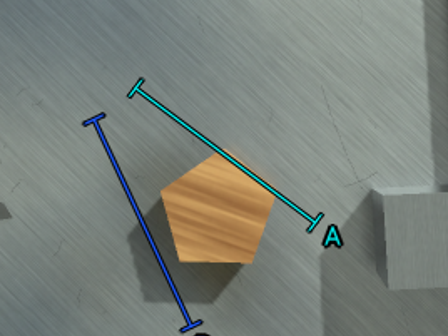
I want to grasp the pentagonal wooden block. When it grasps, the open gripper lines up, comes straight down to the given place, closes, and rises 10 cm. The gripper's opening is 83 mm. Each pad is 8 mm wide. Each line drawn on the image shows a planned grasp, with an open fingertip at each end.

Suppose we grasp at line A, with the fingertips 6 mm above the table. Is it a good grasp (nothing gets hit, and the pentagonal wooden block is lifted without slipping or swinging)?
Yes
